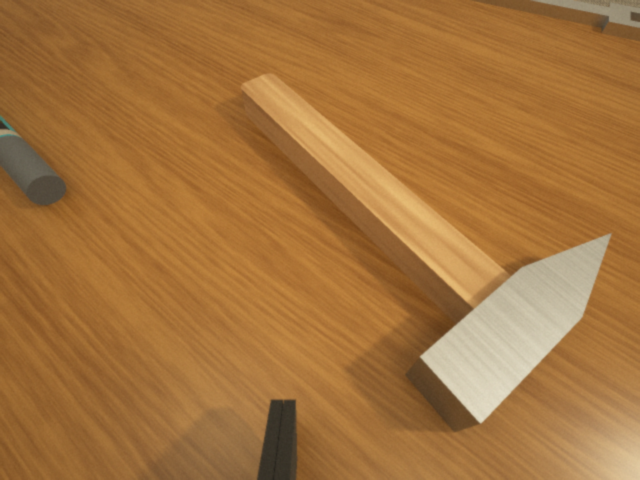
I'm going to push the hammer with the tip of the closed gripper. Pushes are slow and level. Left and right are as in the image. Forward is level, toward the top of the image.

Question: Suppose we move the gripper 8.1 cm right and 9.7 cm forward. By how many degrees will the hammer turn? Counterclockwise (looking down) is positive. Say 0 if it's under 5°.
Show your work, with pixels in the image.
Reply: The push goes from (284, 428) to (473, 190).
In the image, it goes mostly up.
The center of mass is at (487, 308). Projected to the push's height, it's at (490, 305).
The push's line passes left of the center of mass.
Pushing up, left of the center of mass, turns it clockwise.
Answer: -48

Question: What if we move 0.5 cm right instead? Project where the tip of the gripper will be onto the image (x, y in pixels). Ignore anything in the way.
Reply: (299, 428)

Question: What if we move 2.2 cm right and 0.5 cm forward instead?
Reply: (356, 410)

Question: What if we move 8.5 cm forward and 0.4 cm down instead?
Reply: (294, 216)

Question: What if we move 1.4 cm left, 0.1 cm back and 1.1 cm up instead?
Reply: (230, 429)
